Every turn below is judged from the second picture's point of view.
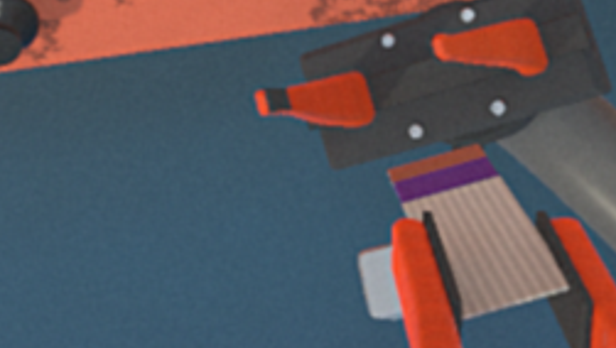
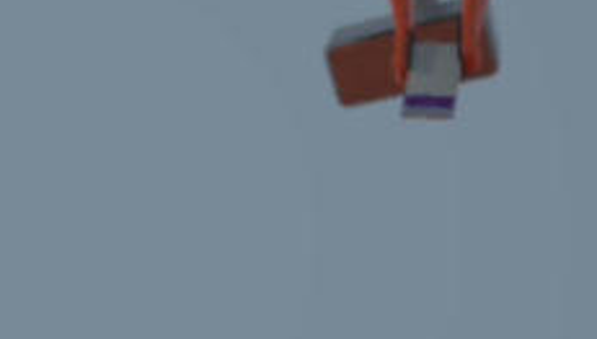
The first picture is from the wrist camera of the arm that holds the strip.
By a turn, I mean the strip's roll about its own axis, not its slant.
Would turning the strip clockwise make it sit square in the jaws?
No

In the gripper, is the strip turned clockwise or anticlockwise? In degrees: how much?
15° clockwise

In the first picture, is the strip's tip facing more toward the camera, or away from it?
Away
